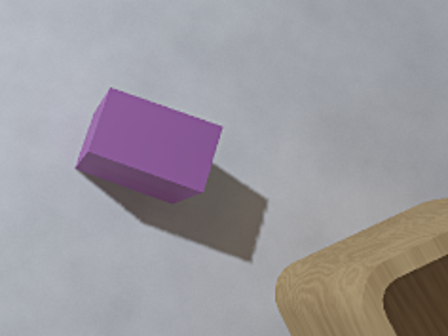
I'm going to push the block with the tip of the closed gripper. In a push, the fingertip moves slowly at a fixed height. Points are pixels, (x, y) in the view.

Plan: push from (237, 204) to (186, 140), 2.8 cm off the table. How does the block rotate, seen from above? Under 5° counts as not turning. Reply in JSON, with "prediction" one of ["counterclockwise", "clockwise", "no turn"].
{"prediction": "counterclockwise"}
